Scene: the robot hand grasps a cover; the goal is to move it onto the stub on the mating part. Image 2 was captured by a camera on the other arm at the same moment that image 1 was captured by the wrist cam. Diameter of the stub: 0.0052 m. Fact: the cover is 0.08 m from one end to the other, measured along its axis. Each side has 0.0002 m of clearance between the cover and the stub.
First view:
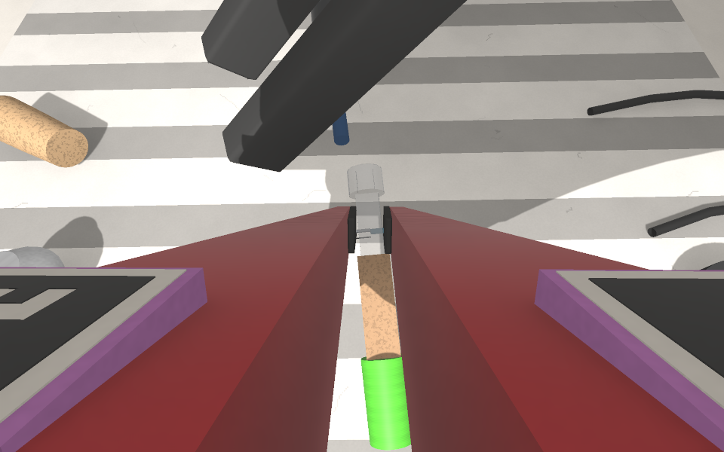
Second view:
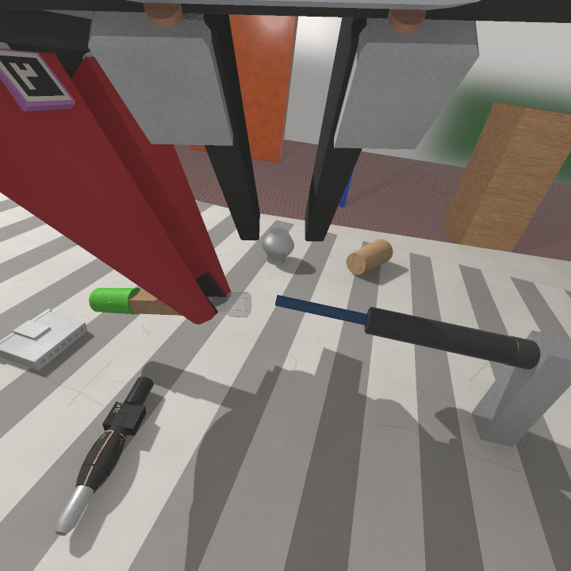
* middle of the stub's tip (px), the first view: (341, 140)
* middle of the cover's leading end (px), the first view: (364, 170)
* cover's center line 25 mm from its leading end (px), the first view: (371, 245)
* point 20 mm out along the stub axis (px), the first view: (348, 191)
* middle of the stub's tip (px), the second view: (276, 300)
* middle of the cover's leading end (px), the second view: (247, 304)
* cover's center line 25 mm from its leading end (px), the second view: (197, 303)
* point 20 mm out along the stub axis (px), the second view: (234, 291)
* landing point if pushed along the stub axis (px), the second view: (273, 310)
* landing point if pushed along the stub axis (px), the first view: (359, 141)
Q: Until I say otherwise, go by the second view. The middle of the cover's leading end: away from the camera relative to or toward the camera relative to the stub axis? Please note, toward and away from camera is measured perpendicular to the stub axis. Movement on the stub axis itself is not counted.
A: toward
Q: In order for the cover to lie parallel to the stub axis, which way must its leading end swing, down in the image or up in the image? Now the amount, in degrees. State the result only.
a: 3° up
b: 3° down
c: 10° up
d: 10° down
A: d
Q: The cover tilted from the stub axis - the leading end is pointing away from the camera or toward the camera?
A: toward
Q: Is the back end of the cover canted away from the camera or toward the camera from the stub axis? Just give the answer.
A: away
